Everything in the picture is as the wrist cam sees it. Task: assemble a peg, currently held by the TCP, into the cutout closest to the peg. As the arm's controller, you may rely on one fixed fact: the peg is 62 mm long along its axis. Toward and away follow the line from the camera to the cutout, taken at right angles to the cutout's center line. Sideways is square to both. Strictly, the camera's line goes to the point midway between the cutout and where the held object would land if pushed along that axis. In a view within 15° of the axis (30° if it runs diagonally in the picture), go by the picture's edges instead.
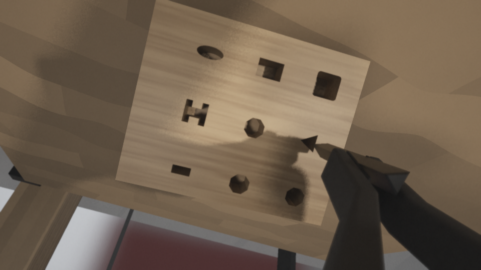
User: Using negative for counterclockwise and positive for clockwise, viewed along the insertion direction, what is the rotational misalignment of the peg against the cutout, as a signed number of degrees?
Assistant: +13.2°
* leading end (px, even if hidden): (319, 148)
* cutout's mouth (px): (310, 142)
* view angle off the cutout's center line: 21.1°
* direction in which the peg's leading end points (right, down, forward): [-0.08, -0.11, 0.99]
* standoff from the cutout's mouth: 9.0 mm
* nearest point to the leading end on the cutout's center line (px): (316, 144)
